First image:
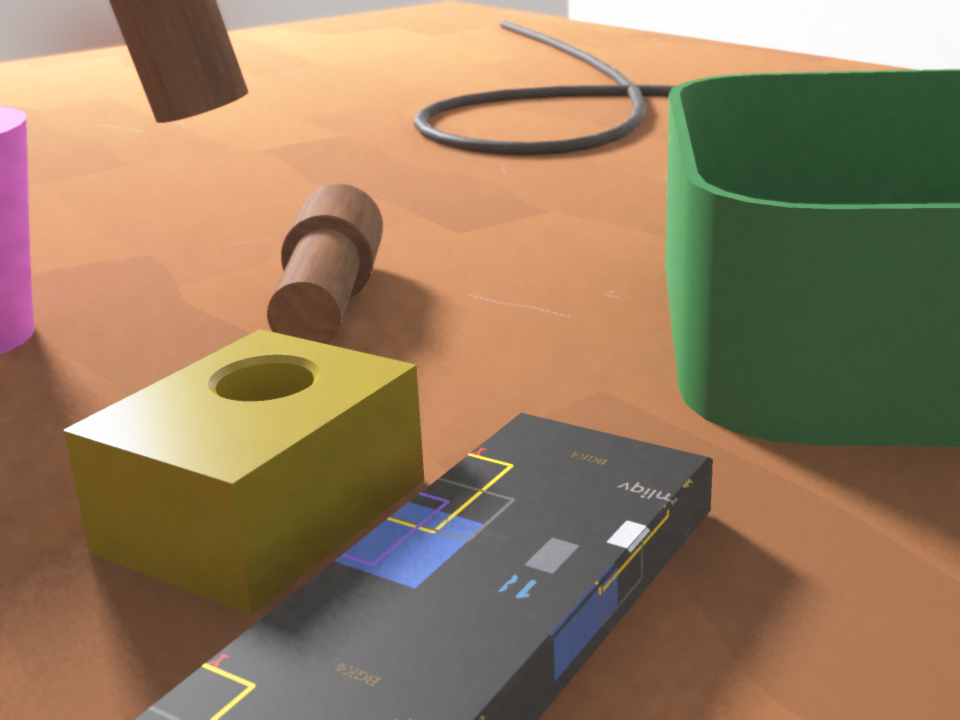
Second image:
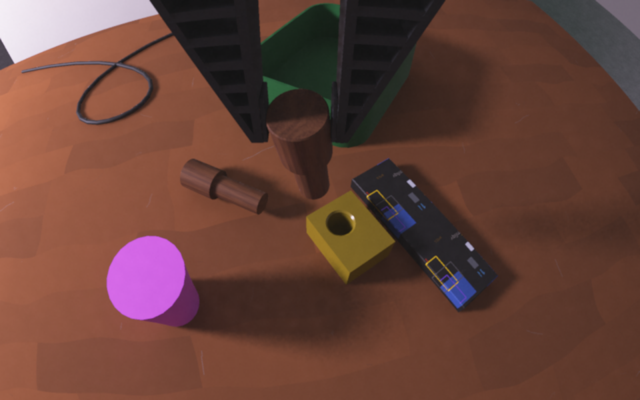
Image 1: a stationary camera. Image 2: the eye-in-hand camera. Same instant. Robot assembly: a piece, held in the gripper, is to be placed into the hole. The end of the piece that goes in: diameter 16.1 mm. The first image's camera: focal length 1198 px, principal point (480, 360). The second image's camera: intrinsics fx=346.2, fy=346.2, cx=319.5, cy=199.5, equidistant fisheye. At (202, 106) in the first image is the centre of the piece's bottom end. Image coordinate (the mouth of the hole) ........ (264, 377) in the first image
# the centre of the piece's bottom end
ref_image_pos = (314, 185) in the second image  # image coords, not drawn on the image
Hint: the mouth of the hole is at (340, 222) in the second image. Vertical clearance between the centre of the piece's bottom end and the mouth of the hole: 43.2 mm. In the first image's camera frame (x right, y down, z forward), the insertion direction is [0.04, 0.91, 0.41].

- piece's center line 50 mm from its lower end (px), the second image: (302, 135)
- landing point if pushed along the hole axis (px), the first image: (234, 343)
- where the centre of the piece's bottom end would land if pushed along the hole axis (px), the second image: (313, 224)
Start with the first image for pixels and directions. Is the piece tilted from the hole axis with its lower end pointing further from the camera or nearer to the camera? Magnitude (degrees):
nearer, 3.6 deg
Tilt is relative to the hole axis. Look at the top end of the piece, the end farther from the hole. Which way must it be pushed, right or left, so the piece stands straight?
Right
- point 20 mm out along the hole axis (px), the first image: (250, 266)
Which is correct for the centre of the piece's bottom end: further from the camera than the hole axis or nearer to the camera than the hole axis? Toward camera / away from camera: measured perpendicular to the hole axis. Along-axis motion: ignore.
further
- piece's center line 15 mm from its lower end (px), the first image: (169, 17)
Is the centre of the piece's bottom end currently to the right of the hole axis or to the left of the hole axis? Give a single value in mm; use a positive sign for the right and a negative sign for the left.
-4.3
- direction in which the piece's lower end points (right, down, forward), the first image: [0.27, 0.88, 0.38]
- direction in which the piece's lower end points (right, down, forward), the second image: [0.08, 0.34, 0.94]
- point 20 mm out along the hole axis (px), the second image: (343, 206)
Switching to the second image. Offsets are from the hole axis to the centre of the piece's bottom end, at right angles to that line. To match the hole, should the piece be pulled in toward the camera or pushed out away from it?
Pushed out
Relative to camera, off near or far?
Near
